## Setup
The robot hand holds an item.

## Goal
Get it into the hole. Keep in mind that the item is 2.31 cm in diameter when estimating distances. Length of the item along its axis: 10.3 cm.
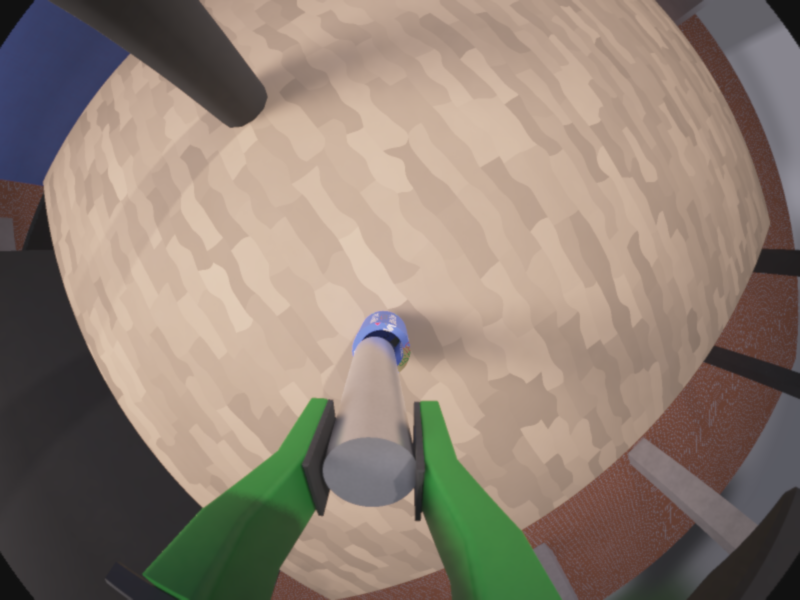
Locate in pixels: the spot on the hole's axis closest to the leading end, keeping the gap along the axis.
[380, 357]
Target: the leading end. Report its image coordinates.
[374, 356]
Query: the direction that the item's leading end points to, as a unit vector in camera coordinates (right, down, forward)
[-0.07, -0.10, 0.99]
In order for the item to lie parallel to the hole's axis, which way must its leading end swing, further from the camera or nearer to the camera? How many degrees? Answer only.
Nearer, 1°
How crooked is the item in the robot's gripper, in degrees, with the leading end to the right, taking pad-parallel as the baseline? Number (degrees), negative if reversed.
-5
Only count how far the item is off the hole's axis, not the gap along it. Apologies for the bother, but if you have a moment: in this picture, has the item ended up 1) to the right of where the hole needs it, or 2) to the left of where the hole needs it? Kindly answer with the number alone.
2
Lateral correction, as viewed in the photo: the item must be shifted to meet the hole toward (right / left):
Right
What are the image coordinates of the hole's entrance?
[381, 351]
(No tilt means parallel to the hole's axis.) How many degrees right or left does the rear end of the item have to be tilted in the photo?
2° left.
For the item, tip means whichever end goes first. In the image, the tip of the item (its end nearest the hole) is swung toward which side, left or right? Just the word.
left
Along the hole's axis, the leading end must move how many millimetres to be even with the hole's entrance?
12.0 mm
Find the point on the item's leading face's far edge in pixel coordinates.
[371, 375]
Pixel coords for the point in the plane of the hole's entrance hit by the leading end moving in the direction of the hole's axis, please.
[375, 350]
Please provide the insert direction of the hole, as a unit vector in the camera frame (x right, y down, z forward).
[-0.03, -0.11, 0.99]
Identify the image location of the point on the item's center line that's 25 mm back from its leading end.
[373, 371]
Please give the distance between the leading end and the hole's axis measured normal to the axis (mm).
3.4 mm
